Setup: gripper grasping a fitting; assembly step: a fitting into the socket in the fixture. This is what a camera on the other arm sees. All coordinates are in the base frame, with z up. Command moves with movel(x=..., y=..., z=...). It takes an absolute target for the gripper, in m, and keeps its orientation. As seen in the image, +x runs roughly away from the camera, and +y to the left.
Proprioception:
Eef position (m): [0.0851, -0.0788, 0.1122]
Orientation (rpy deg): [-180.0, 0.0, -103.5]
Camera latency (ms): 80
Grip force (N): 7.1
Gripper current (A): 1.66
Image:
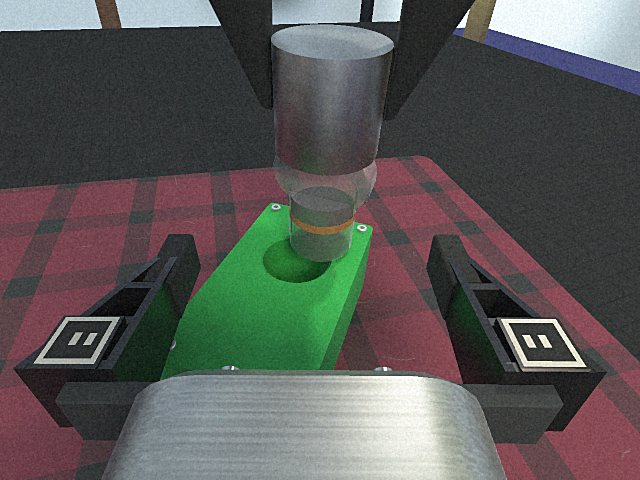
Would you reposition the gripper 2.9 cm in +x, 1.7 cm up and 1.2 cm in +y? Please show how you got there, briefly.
Now at [0.0851, -0.0788, 0.1122]
Move by [0.0290, 0.0120, 0.0170]
x: 0.0851 + 0.0290 = 0.1141
y: -0.0788 + 0.0120 = -0.0668
z: 0.1122 + 0.0170 = 0.1292
Final answer: movel(x=0.1141, y=-0.0668, z=0.1292)
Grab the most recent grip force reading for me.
7.1 N
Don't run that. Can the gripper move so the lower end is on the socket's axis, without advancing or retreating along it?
movel(x=0.0749, y=-0.0660, z=0.1122)
